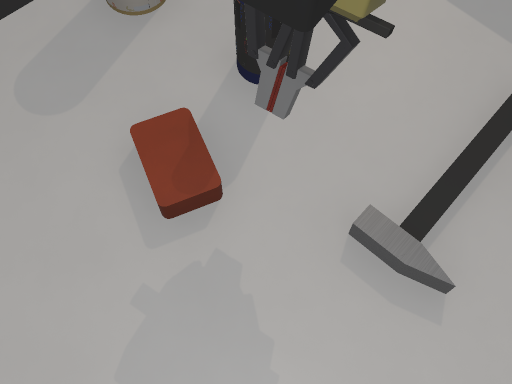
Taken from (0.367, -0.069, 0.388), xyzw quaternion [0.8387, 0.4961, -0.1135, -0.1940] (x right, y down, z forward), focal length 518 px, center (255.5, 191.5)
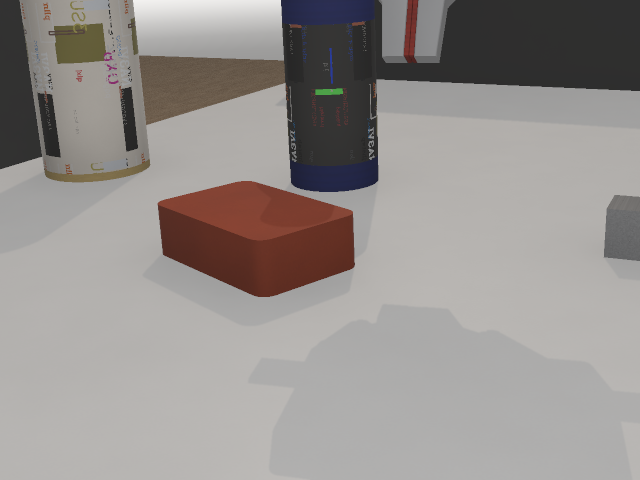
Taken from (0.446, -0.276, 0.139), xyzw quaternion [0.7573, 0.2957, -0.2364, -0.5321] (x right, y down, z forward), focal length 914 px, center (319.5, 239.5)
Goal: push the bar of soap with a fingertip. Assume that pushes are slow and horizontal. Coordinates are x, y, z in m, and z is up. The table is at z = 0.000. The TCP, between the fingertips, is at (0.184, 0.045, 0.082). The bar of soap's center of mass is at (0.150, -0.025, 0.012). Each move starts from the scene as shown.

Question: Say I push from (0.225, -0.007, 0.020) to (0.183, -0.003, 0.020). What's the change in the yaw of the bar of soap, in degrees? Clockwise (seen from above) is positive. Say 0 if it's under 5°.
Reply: -15

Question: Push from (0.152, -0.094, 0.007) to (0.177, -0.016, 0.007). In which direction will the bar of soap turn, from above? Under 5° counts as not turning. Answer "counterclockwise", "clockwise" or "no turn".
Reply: counterclockwise
